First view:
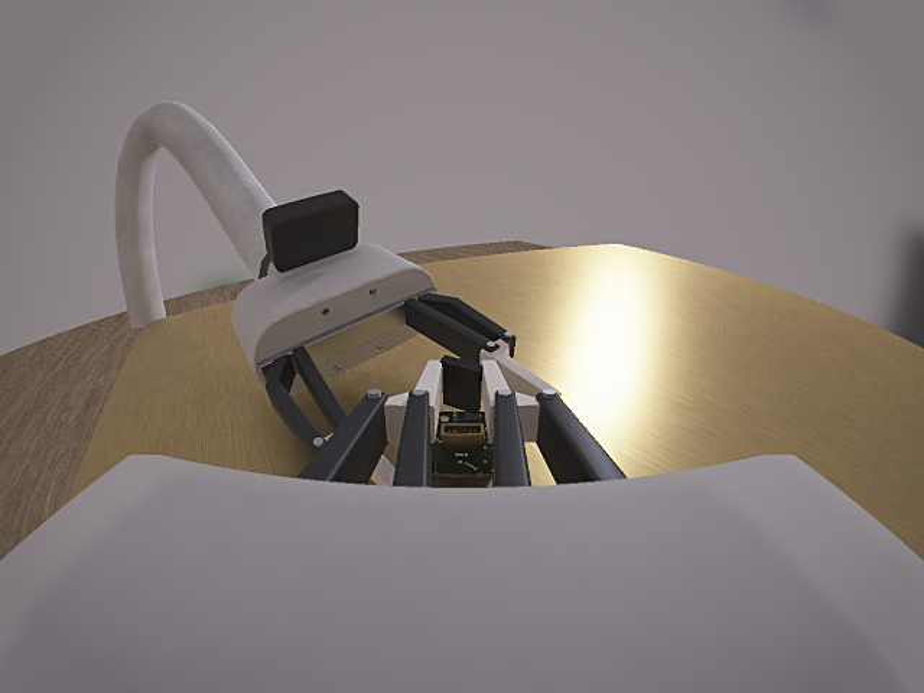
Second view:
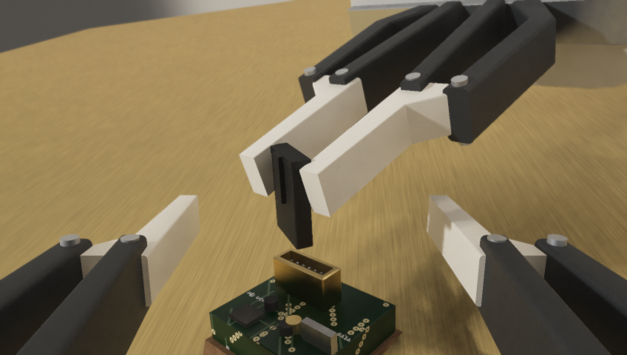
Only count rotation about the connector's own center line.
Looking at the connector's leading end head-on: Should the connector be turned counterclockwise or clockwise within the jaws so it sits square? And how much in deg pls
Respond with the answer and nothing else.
clockwise, 26°
